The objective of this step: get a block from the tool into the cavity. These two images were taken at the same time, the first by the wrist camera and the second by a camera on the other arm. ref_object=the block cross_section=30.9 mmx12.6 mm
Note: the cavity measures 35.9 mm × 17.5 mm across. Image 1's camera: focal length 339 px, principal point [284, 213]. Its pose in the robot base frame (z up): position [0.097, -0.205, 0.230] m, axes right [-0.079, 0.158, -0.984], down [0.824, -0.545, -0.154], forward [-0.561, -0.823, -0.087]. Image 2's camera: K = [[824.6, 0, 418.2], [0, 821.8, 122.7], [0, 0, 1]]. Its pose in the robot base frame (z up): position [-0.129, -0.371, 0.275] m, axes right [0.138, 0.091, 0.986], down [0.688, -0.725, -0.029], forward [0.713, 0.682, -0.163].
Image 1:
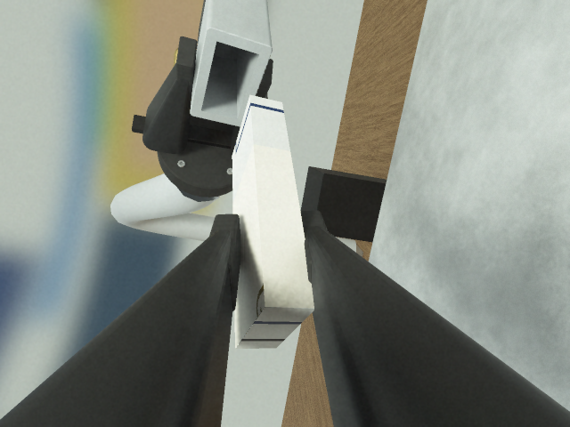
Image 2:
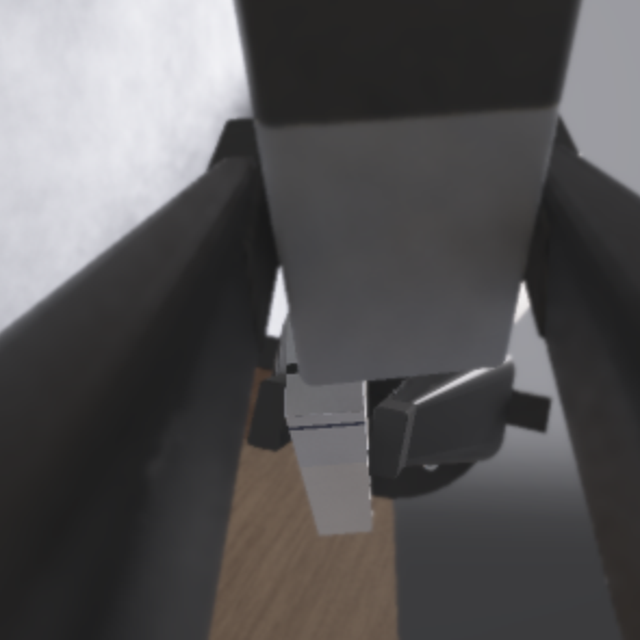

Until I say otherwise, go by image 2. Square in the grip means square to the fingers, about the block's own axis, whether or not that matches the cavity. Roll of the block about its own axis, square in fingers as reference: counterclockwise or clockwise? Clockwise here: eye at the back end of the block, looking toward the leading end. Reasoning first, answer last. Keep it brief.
Across its leading end, its midline runs from [286, 326] to [360, 321]
Square in the fingers, that would run from [288, 315] to [359, 332]
So it's rolled about 18° clockwise
=> Clockwise

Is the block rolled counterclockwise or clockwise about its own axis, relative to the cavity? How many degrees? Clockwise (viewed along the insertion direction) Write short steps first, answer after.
Across its leading end, its midline runs from [286, 326] to [360, 321]
Matched to the cavity, that would run from [286, 327] to [360, 320]
So it's rolled about 2° counterclockwise
=> Counterclockwise, 2°

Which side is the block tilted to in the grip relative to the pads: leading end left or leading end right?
Right

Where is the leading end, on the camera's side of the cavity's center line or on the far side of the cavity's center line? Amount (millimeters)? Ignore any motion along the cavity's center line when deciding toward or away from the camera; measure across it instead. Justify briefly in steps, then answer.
Leading end at [323, 324], cavity at [388, 234]
Gap along the axis ≈ 27.5 mm
Pushed straight in, it lands at [312, 229]
Its miss has a component of 9.9 px away from the camera
Scale that way ≈ 5.56 px/mm
Offset = 9.9 / 5.56 = 1.8 mm
=> Far side, 1.8 mm

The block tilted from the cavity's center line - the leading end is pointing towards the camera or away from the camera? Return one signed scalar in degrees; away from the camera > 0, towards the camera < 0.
-4

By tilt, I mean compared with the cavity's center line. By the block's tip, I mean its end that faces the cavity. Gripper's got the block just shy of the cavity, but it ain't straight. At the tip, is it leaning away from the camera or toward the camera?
Toward

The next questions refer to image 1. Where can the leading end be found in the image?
[255, 130]

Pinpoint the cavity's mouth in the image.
[228, 84]

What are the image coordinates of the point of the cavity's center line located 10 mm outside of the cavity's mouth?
[227, 99]

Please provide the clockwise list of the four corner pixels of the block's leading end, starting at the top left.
[249, 94], [282, 102], [260, 160], [232, 155]

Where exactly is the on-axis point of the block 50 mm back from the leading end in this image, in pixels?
[263, 232]

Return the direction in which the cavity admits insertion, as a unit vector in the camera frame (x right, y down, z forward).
[-0.08, -0.84, 0.54]

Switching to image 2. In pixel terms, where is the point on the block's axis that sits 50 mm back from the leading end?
[337, 423]

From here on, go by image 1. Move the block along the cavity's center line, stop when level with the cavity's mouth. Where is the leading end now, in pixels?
[253, 87]
